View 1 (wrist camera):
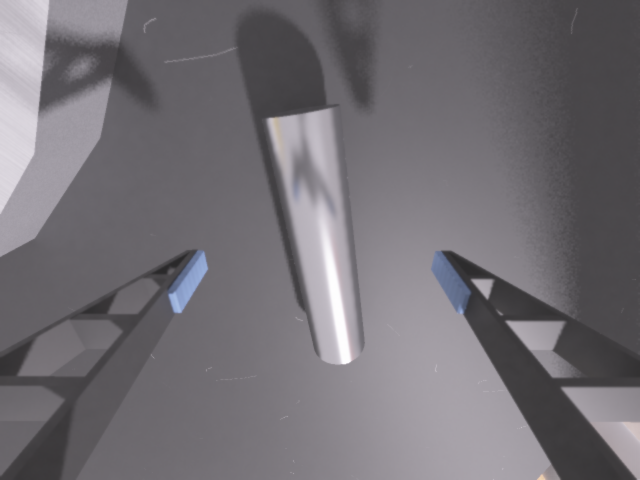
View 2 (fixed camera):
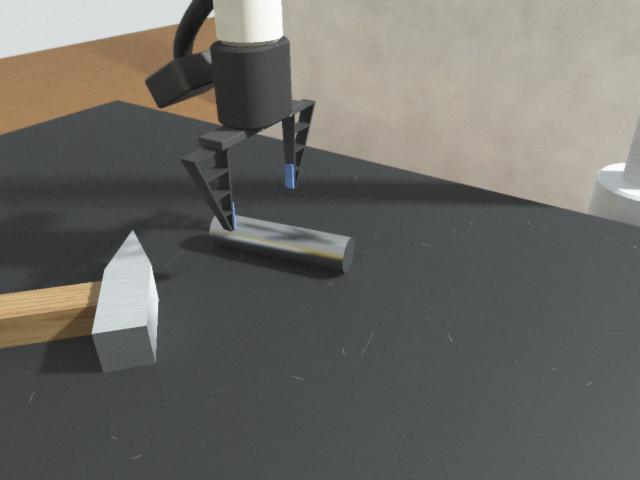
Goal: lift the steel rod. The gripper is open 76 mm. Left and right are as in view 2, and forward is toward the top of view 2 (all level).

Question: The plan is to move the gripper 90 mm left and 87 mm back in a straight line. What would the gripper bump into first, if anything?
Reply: Nothing
